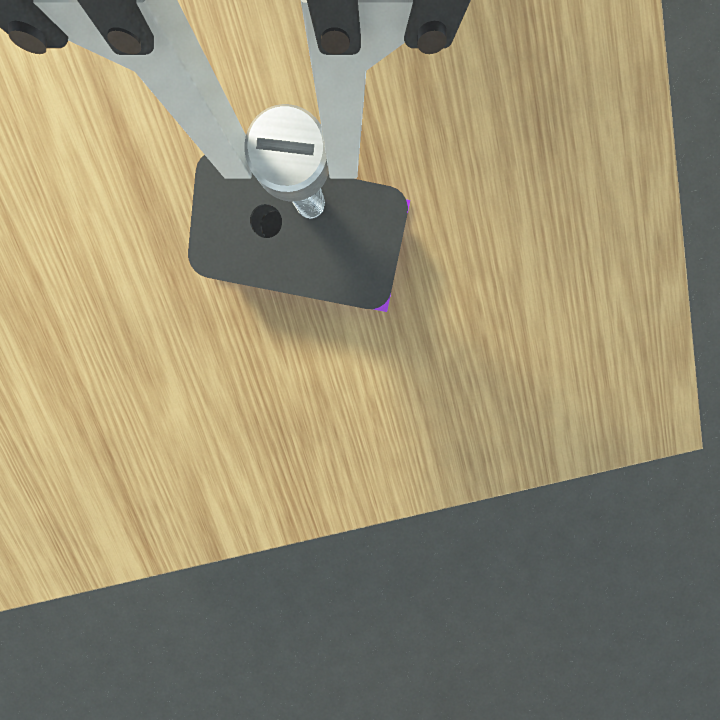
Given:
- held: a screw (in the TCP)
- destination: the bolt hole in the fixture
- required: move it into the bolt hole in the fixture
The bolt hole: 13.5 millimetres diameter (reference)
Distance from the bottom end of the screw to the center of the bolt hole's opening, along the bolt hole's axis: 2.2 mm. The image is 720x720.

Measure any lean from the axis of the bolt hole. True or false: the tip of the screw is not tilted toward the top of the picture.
True
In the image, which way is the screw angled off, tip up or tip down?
Tip down
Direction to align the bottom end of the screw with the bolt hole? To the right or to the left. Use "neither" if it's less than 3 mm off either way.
Left
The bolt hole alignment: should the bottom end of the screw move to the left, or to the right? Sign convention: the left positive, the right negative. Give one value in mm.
19.1
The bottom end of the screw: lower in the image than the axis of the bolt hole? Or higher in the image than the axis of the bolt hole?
Higher
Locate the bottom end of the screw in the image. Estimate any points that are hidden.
(310, 203)
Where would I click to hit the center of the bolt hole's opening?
(266, 221)
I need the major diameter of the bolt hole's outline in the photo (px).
34 px
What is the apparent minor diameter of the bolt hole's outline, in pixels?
32 px
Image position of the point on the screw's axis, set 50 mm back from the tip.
(287, 152)
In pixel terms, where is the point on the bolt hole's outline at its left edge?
(250, 221)
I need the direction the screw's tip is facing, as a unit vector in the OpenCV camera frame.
[0.00, -0.11, 0.99]
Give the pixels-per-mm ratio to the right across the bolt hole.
2.4
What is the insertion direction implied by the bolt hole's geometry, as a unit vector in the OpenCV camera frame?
[0.01, -0.22, 0.98]
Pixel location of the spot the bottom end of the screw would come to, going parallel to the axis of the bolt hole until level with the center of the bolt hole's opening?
(311, 204)
